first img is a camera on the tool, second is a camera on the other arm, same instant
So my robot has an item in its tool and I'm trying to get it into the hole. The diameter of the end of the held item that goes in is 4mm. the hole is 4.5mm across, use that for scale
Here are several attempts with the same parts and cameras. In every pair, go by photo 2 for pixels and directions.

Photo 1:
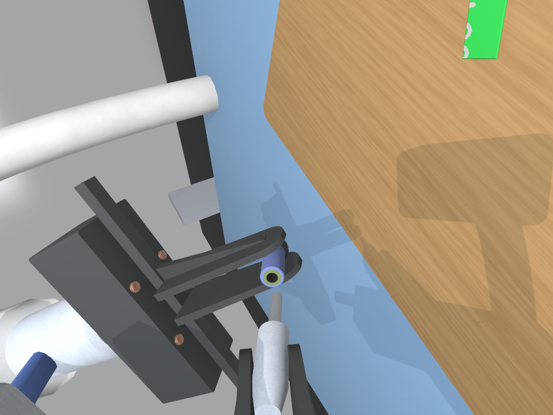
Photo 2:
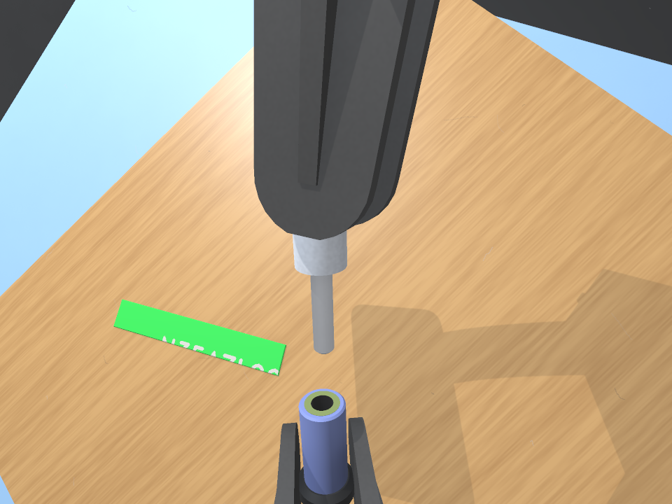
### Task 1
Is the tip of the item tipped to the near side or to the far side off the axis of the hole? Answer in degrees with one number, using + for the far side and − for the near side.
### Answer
1.2

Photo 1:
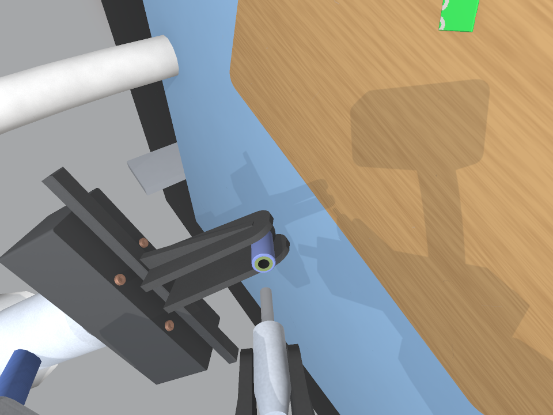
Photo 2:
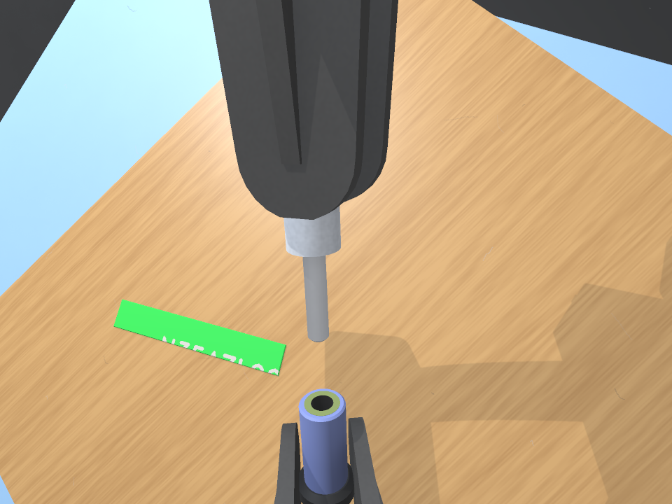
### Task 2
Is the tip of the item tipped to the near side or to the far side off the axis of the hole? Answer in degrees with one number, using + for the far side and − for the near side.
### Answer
0.0

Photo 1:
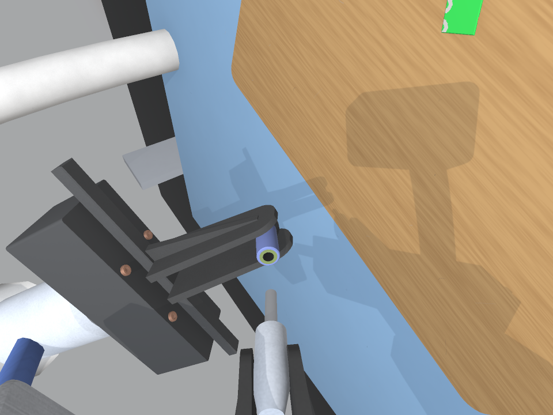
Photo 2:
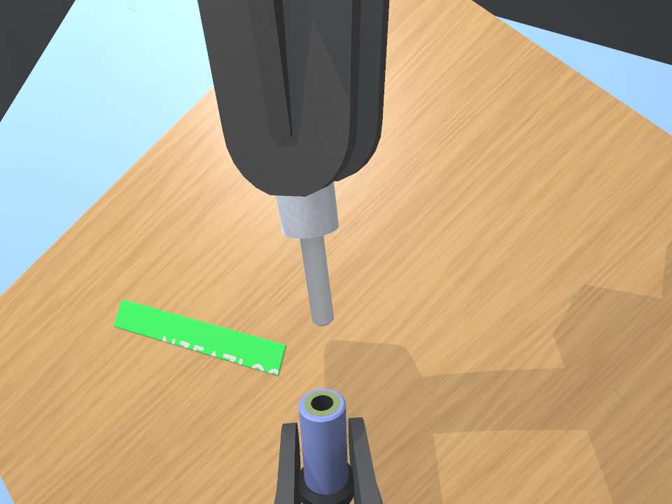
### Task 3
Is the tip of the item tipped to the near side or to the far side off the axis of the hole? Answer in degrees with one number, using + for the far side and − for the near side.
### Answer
1.9
